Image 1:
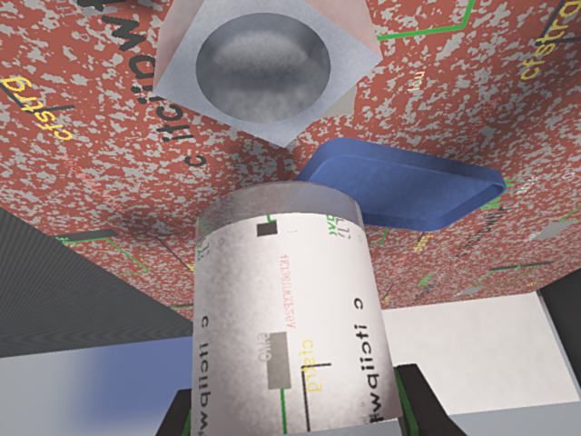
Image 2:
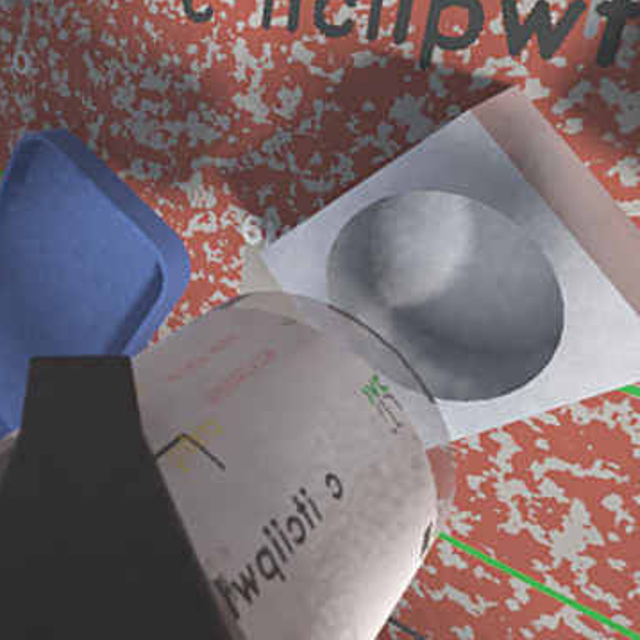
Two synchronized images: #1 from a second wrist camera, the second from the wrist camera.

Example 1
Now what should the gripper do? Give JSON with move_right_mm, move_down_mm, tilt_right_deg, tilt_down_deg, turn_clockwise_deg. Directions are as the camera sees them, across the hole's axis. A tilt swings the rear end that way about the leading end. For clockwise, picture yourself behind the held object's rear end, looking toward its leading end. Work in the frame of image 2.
{"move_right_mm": 0.2, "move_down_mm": -0.5, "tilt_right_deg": 0, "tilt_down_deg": 0, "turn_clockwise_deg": 0}
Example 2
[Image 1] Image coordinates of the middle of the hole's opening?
(264, 76)
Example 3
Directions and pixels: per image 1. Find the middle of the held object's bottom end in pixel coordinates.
(279, 221)
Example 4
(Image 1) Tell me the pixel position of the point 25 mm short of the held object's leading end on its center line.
(285, 296)
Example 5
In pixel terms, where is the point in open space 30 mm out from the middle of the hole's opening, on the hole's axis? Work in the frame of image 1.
(269, 133)
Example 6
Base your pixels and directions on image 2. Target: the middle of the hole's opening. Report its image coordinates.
(432, 298)
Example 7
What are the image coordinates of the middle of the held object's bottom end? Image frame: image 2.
(304, 422)
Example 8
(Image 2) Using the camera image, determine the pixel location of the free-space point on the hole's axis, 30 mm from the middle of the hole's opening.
(384, 344)
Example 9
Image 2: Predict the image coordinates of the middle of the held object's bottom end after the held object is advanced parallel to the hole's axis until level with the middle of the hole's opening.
(430, 299)
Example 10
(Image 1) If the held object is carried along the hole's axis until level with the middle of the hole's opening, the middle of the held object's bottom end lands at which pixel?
(265, 76)
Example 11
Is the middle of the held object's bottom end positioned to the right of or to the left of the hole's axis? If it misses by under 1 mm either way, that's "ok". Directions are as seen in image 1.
ok
